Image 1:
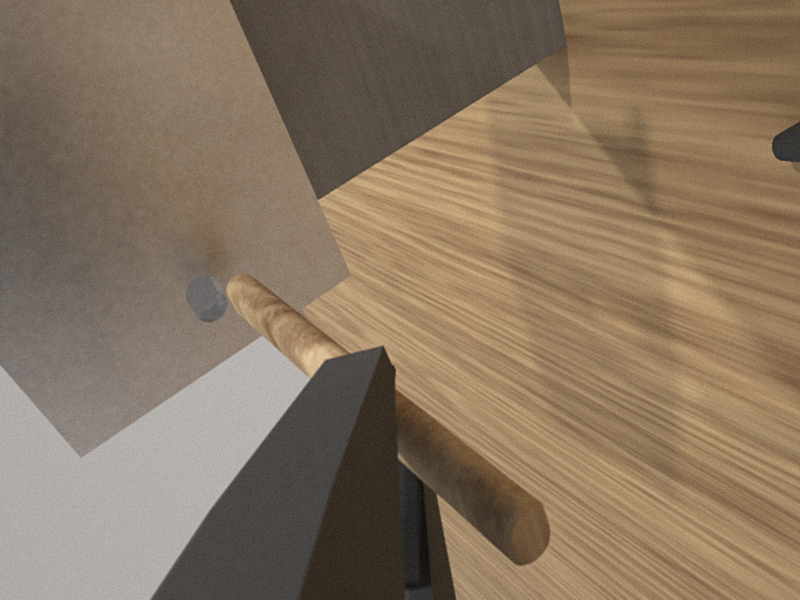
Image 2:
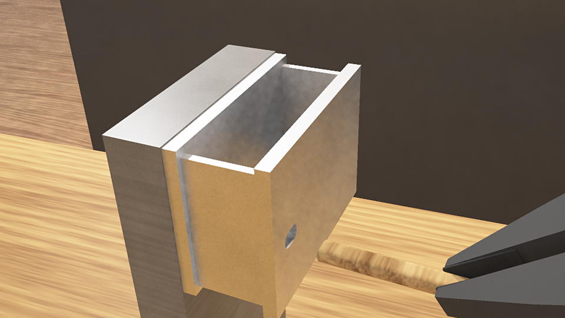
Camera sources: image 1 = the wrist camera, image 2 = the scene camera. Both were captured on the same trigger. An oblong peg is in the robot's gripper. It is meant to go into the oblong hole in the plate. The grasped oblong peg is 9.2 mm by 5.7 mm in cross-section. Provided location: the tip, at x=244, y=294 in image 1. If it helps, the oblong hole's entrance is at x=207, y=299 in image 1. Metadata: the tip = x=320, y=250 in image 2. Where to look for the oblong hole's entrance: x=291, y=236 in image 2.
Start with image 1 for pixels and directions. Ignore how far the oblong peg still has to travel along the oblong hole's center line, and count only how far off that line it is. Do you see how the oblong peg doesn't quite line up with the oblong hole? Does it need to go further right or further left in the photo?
It needs to go further left.
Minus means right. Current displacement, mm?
-3.7 mm
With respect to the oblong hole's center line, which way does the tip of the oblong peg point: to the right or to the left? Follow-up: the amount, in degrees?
Left, 1°
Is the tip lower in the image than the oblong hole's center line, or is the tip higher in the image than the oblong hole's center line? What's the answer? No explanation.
Higher
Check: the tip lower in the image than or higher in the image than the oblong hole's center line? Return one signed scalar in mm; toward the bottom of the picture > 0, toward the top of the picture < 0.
-4.1
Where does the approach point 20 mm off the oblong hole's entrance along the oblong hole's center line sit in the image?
x=248, y=340
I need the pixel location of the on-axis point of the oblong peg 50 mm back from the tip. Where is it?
x=398, y=424
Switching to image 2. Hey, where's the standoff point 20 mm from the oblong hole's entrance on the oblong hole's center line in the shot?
x=344, y=250
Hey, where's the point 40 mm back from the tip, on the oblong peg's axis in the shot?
x=433, y=281
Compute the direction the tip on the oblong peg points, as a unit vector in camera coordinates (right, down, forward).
[-0.91, -0.20, 0.36]
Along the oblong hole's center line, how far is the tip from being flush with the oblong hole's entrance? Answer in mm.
10.4 mm
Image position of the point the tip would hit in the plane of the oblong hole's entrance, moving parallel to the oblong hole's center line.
x=294, y=243
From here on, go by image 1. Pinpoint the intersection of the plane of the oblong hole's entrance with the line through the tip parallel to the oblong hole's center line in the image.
x=223, y=275
